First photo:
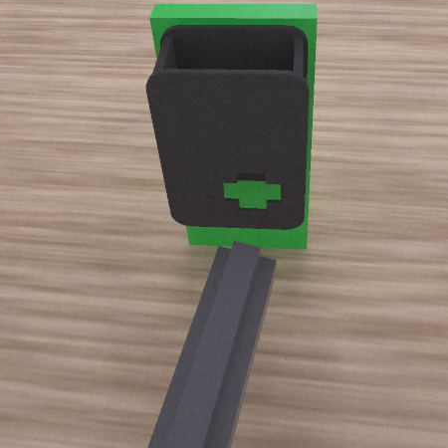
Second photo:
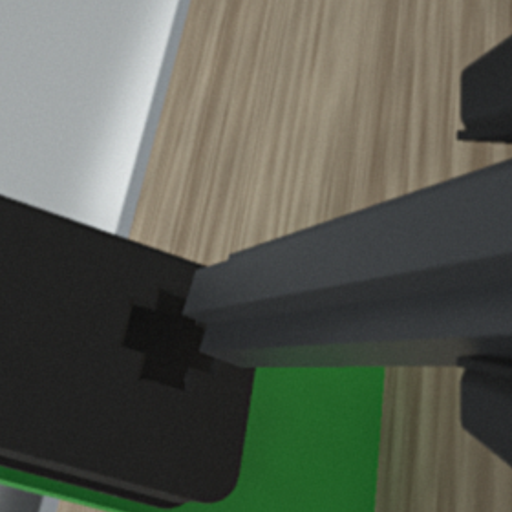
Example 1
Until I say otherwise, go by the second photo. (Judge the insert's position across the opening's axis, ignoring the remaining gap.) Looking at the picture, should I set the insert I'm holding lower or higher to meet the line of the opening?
higher

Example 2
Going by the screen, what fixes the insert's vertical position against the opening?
Bring it higher

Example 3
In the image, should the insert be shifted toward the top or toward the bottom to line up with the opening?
Toward the top

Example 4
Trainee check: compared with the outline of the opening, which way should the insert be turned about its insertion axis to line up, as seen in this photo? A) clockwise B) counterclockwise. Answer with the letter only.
B

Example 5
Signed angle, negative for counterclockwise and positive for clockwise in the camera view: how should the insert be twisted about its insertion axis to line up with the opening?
-2°

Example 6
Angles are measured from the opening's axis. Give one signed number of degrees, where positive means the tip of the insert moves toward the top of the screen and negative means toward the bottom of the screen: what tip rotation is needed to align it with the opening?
-12

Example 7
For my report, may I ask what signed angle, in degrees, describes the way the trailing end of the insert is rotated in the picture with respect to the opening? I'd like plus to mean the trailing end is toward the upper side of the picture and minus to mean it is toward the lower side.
-12°

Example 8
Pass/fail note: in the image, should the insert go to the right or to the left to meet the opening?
To the left

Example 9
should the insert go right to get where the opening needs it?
no
